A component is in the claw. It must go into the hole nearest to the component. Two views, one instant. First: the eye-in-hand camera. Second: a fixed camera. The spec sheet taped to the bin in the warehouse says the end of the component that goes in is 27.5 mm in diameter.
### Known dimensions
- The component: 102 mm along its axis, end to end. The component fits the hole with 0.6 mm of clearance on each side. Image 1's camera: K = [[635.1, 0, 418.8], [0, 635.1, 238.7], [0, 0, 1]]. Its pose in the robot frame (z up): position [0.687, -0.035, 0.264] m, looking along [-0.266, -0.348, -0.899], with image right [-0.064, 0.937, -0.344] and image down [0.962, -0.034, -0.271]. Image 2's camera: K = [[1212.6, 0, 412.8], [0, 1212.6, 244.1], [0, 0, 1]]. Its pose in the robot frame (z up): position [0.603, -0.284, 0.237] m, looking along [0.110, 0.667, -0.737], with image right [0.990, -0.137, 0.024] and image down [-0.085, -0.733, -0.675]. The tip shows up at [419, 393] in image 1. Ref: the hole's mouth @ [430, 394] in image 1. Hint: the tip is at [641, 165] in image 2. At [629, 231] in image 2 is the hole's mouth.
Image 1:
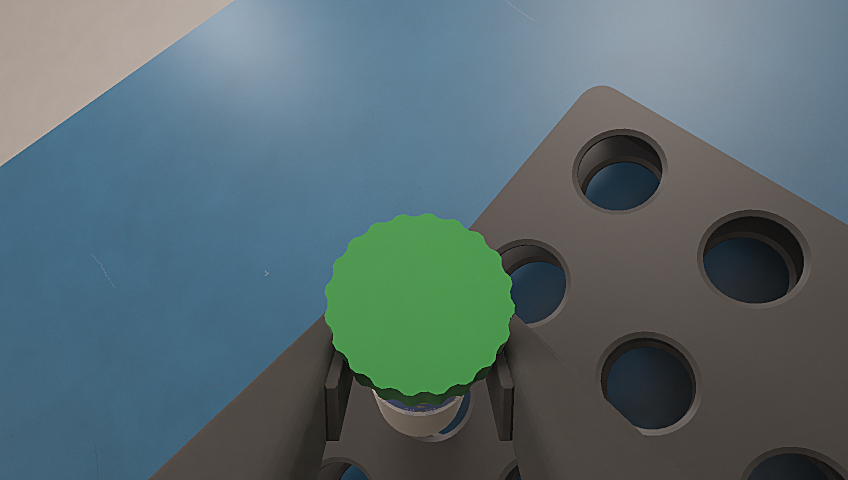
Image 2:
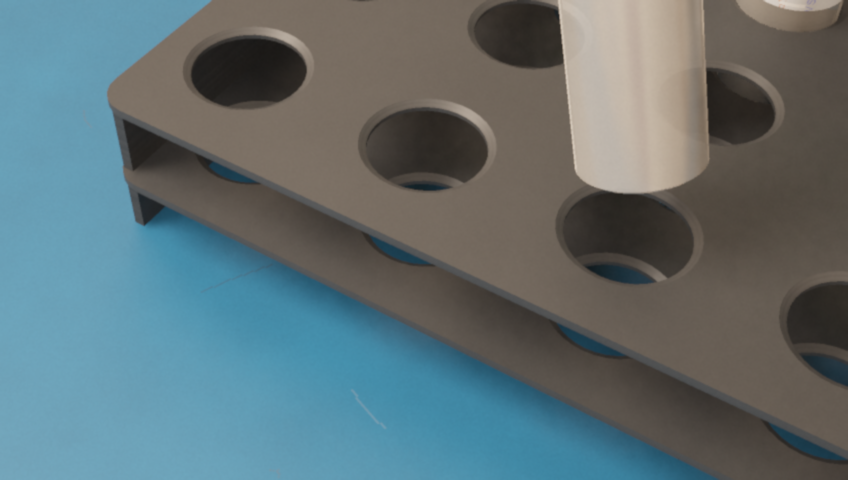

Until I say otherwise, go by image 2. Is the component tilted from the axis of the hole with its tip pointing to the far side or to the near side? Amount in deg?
15° to the near side
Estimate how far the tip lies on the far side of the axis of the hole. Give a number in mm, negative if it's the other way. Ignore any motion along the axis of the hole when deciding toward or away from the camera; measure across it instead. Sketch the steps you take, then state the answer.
Image 2: tip at [641, 165], hole at [629, 231]
Image 1: tip at [419, 393], hole at [430, 394]
Let g be the gap along the axis, d the offset away from image 2's camera, and s the offset to the right in image 2
s ≈ -0.4 mm
In image 2 it looks 13.9 mm out along the axis: 0.7 g + 0.71 d = 13.9
In image 1 it looks 3.7 mm out along the axis: 0.33 g - 0.9 d + 0.3 s = 3.7
Solving: g = 17.6 mm, d = 2.2 mm
=> 2.2
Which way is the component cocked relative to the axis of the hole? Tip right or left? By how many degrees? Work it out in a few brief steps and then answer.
Tip at [641, 165]
30 mm back along its center line: [632, 29]
If it were straight, that would be at [667, 52]
The difference has a component of 39.8 px left
At about 5.22 px/mm, that's 39.8 / 5.22 = 7.6 mm
Its rear end leans asin(7.6 / 30) = 15° that way, so its tip points right
=> 15° right
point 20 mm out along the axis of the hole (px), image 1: [410, 391]
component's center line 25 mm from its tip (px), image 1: [419, 379]
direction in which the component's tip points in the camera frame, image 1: [0.00, 0.39, 0.92]
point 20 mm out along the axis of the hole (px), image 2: [644, 164]
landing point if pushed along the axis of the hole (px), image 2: [628, 223]
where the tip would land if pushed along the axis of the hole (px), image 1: [436, 396]
